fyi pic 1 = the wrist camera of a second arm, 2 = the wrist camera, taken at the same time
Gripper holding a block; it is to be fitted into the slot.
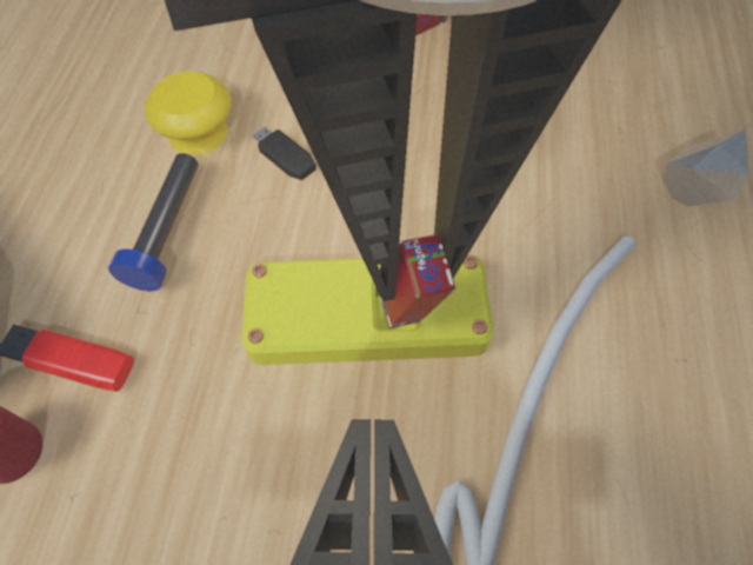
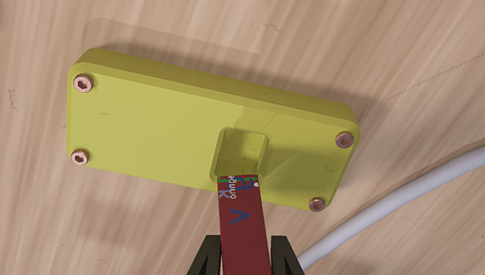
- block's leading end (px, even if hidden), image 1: (398, 302)
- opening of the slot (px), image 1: (396, 303)
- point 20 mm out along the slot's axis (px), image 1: (397, 275)
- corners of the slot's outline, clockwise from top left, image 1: (374, 280), (414, 278), (418, 327), (377, 328)
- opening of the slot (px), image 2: (241, 159)
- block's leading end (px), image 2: (237, 191)
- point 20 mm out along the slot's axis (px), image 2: (239, 200)
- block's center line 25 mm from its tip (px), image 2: (244, 266)
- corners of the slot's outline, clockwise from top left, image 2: (225, 129), (271, 139), (255, 187), (212, 179)
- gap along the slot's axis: 9.9 mm
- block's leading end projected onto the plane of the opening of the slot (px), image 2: (238, 171)
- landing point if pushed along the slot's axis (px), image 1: (397, 315)

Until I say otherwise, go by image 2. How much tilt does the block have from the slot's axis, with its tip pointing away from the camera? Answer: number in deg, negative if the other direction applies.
-14

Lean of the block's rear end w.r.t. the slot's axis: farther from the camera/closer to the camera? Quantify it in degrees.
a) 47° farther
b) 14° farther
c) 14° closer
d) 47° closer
b

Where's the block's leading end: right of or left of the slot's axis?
left

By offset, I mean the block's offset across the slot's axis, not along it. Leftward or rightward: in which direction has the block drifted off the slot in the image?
Leftward

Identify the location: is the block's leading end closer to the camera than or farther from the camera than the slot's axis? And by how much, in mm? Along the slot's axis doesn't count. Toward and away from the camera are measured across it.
farther, 4.9 mm

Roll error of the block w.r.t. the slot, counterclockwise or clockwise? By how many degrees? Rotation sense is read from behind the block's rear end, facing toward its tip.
counterclockwise, 13°

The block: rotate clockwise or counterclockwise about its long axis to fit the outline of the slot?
clockwise

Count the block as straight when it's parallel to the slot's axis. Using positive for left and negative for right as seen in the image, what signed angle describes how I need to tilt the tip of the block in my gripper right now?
-7°

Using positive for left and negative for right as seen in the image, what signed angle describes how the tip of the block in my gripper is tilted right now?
7°
